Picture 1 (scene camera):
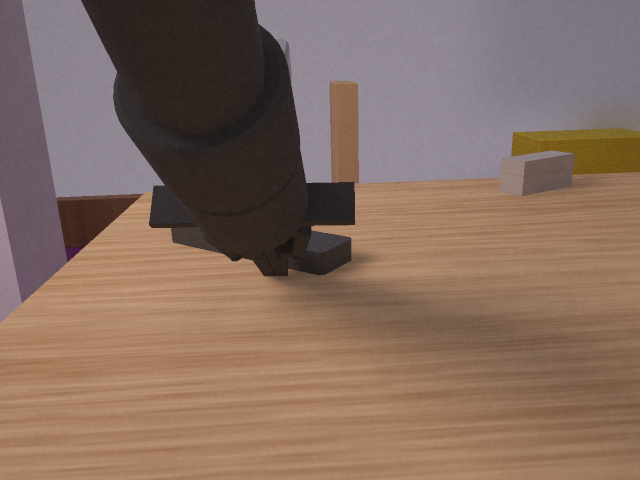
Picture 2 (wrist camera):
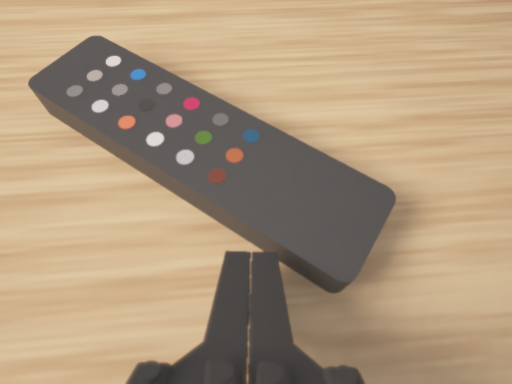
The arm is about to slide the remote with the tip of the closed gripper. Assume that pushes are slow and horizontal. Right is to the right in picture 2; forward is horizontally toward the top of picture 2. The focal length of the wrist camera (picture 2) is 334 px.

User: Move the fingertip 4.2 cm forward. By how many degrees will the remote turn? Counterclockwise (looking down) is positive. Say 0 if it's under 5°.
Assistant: 18

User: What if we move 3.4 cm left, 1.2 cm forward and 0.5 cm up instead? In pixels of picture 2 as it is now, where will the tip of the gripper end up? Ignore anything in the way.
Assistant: (156, 240)

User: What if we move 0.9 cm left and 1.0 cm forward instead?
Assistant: (225, 253)

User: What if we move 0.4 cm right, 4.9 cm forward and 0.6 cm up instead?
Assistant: (261, 155)

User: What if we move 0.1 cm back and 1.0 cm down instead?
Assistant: (250, 288)

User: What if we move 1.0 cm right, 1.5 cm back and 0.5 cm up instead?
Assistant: (280, 323)
